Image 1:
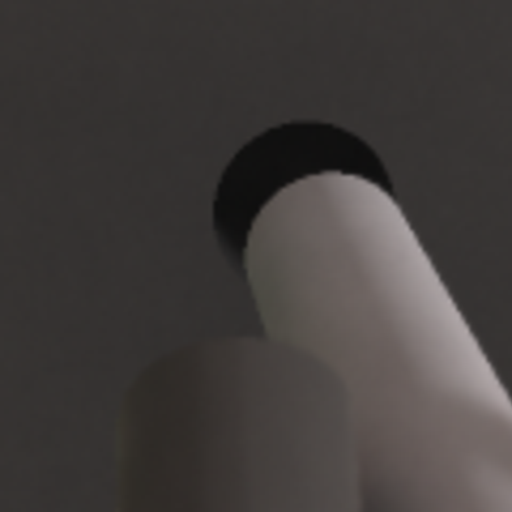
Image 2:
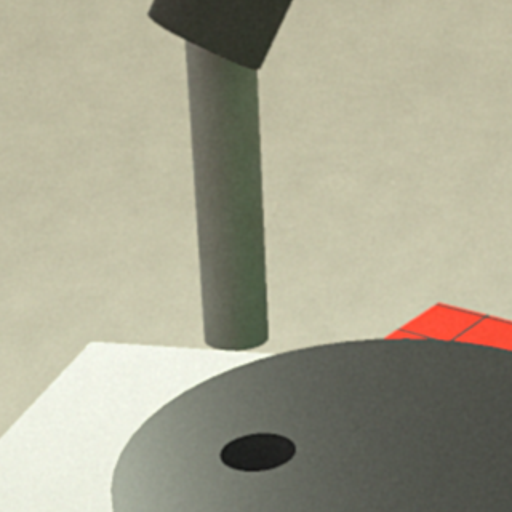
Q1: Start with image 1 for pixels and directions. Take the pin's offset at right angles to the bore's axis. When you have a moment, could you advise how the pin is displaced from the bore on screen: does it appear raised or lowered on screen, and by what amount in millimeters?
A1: Raised, 1.4 mm
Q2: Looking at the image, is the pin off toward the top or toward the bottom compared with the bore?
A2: It's off toward the top of the image.
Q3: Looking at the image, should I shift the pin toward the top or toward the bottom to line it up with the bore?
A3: Shift it toward the bottom of the image.
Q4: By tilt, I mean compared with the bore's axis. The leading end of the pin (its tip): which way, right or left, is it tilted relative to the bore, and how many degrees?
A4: Left, 2.5°
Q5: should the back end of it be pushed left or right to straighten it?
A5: left
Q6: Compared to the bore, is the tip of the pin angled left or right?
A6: Left.
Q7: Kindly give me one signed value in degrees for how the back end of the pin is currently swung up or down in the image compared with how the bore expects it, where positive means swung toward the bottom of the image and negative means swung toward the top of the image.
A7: +3.0°
